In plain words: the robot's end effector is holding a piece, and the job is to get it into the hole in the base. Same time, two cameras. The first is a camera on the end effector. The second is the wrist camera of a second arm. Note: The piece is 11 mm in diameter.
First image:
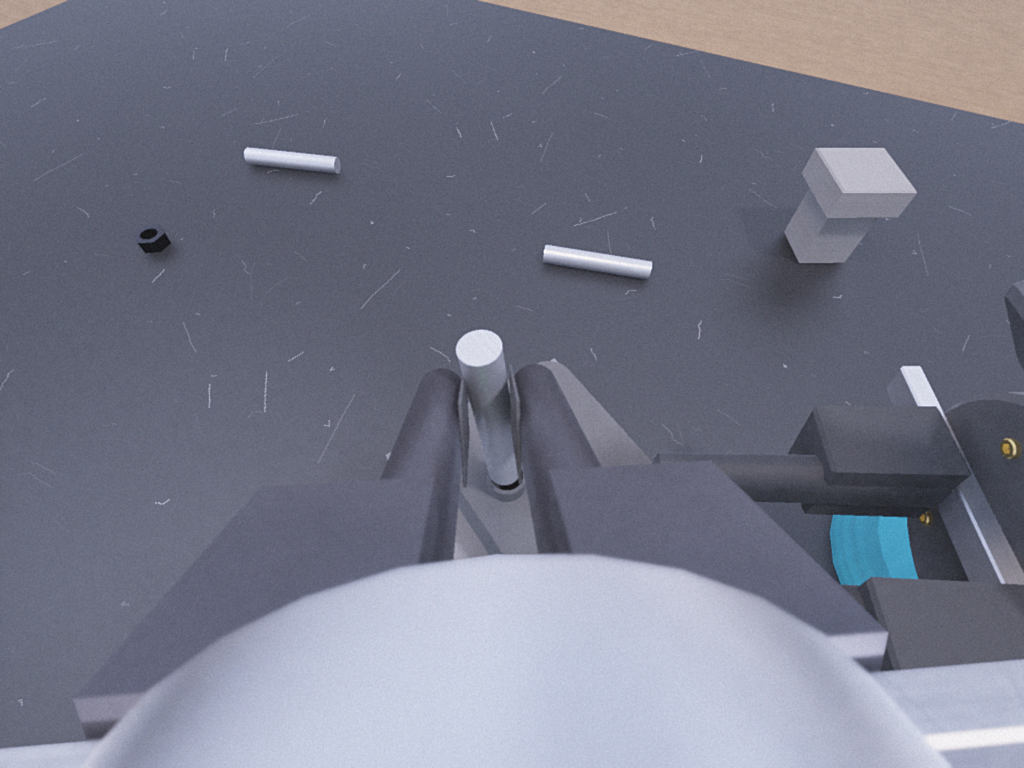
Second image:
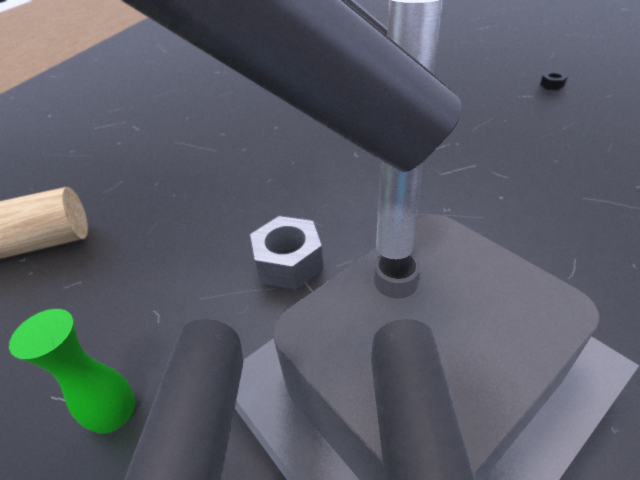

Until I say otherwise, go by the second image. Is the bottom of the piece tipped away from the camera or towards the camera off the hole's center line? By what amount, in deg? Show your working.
If it were straight, the piece would be seen about 45° from end-on
It's seen about 51° from end-on
Its tail end leans 51 - 45 = 6° away from the camera, so its bottom points towards the camera
=> Towards, 6°
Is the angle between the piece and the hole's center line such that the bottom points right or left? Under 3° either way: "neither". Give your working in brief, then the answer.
Bottom at (394, 247)
50 mm back along its center line: (408, 79)
If it were straight, that would be at (404, 87)
The difference has a component of 3.3 px right
At about 4.47 px/mm, that's 3.3 / 4.47 = 0.7 mm
Its tail end leans asin(0.7 / 50) = 1° that way, so its bottom points left
=> neither
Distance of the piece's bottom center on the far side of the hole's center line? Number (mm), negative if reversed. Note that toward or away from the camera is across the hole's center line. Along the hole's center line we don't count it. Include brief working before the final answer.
The second image: bottom at (394, 247), hole at (397, 264)
The first image: bottom at (504, 470), hole at (507, 475)
Let g be the gap along the axis, d the offset away from the second image's camera, and s the offset to the right in the second image
s ≈ -1.3 mm
In the second image it looks 5.2 mm out along the axis: 0.68 g + 0.73 d + 0.01 s = 5.2
In the first image it looks -0.8 mm across the axis (right is positive): -0.96 d + 0.26 s = -0.8
Solving: g = 7.1 mm, d = 0.5 mm
=> 0.5
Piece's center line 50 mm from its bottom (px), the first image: (487, 387)
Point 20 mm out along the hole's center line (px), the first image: (507, 450)
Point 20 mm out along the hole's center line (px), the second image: (401, 216)
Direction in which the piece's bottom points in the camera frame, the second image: [0.03, 0.79, 0.61]
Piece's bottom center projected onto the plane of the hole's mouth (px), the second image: (393, 263)
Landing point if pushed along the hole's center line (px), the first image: (504, 478)
